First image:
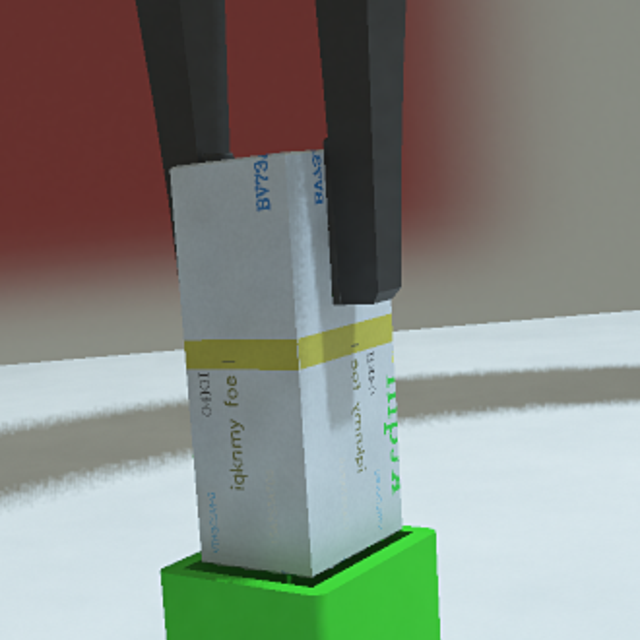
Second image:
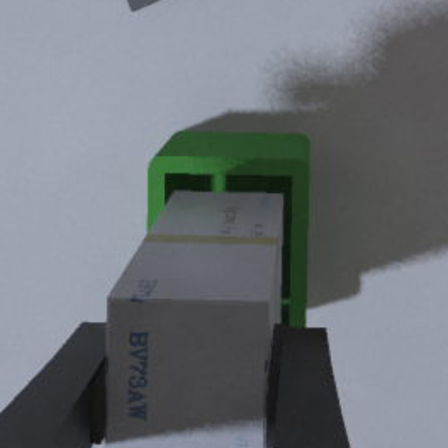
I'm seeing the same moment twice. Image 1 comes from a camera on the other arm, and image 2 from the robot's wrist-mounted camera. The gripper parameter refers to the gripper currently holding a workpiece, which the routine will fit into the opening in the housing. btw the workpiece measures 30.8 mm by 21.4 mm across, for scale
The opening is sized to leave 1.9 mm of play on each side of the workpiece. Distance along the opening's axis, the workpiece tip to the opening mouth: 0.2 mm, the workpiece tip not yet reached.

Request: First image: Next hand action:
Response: Move the workpiece 1.4 mm closer to the camera. Then slide it straight in.

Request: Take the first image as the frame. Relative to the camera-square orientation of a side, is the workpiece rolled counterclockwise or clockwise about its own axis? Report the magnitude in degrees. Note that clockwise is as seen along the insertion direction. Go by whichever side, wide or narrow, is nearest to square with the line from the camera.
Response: Clockwise, 31.7°
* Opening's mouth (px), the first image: (299,549)
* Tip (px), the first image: (303,546)
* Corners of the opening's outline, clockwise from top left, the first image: (182,568), (289,518), (413,531), (312,587)
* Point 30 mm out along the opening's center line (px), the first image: (288,378)
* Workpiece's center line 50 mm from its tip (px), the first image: (284,258)
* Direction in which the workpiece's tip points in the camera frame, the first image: [0.10, 0.98, 0.18]
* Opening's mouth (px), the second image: (227,261)
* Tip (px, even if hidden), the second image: (227,269)
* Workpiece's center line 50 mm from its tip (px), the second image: (199,367)
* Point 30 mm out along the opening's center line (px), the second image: (212,311)
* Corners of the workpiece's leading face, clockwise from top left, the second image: (176,192), (281,195), (277,345), (173,343)
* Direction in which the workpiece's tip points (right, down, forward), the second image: [0.00, -0.03, 1.00]
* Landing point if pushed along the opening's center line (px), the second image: (227,269)
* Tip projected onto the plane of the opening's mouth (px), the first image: (303,547)

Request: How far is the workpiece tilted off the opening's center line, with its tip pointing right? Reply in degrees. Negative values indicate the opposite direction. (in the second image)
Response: 0.0

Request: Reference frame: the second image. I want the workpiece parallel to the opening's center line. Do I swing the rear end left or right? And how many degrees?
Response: 0.0°
